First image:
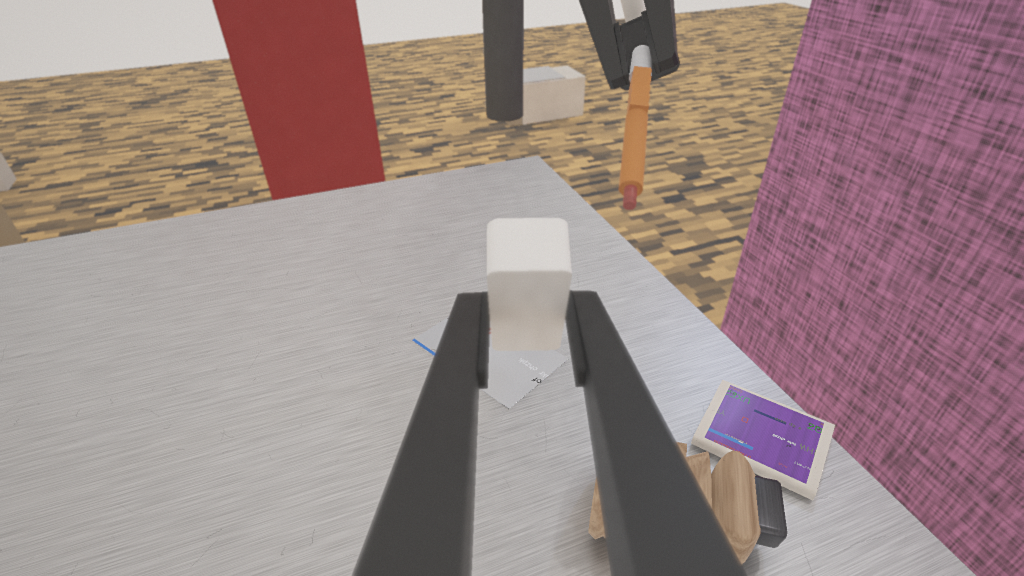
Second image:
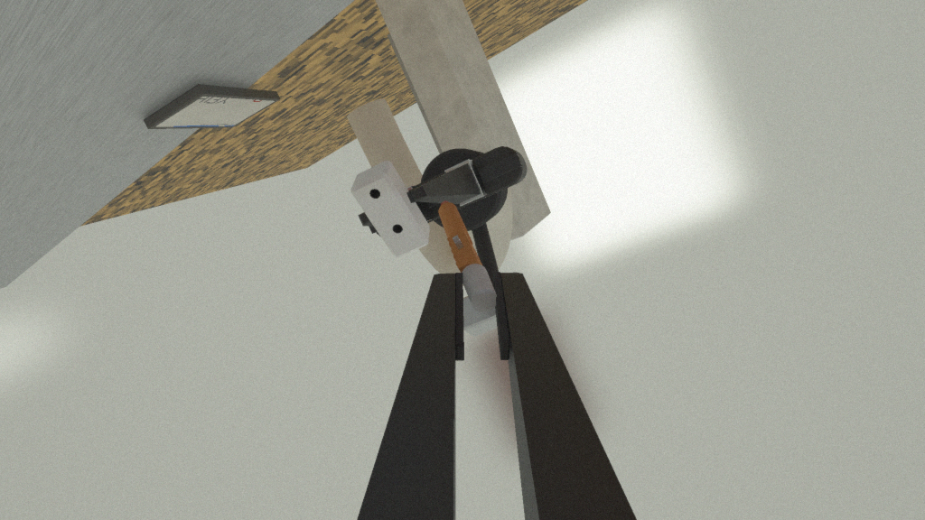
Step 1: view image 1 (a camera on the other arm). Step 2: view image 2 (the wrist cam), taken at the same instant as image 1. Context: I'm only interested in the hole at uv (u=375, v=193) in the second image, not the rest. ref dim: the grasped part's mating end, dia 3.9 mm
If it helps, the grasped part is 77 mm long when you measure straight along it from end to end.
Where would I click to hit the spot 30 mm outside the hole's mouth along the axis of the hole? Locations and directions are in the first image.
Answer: (523, 208)

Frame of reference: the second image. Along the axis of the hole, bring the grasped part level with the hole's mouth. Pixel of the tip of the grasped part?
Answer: (446, 181)

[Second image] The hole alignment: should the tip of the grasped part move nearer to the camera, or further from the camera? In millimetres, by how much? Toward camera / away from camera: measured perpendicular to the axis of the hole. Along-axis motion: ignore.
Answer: 12.6 mm further

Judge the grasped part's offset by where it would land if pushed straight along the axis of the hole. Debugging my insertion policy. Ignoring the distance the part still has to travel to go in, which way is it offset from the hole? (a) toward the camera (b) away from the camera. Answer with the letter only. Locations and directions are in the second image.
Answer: a

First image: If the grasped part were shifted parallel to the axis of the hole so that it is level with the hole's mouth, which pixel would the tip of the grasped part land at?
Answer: (640, 271)

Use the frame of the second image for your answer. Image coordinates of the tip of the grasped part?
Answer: (445, 205)

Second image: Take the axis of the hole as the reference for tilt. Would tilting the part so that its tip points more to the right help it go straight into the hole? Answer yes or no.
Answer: yes

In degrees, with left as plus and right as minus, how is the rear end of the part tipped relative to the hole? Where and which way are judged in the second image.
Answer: -7°

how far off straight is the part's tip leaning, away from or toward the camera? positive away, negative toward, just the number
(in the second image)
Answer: +9°

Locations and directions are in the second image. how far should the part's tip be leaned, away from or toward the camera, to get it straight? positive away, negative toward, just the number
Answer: -9°

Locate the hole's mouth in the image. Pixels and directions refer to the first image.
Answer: (526, 290)

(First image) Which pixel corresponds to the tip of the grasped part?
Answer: (629, 205)

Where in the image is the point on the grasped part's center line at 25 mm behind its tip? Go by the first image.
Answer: (634, 148)

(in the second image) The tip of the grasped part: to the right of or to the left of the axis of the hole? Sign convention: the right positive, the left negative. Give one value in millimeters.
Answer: 29.9

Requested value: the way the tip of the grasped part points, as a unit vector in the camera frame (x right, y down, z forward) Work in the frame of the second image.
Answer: [-0.16, -0.43, 0.89]

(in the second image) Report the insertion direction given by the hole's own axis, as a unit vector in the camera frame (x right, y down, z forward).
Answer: [-0.01, -0.54, 0.84]

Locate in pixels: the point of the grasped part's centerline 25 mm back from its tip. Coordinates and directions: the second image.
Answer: (454, 228)
